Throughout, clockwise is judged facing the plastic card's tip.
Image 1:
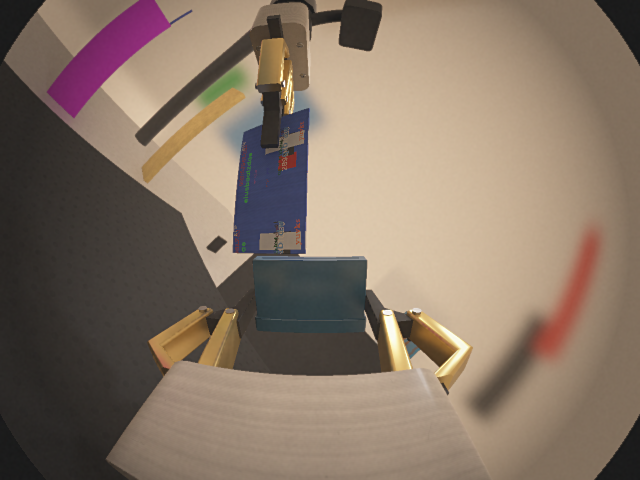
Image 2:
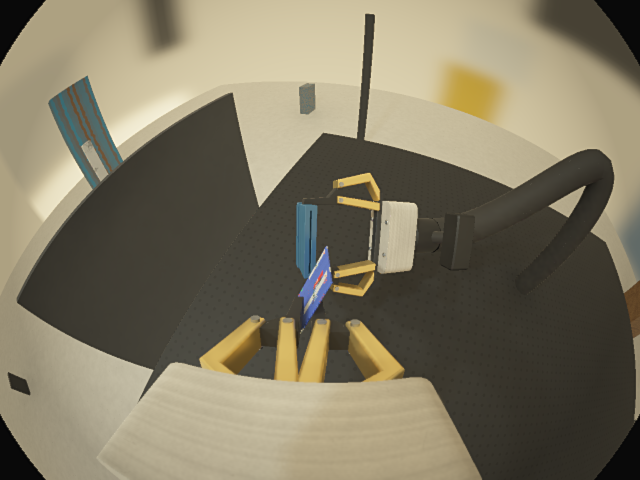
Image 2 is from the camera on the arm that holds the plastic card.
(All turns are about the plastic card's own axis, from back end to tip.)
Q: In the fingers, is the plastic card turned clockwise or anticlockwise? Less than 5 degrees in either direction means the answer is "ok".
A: Anticlockwise

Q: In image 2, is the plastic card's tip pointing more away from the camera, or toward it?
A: Away

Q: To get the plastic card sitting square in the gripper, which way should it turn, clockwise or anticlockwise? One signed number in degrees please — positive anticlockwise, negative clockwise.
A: -27
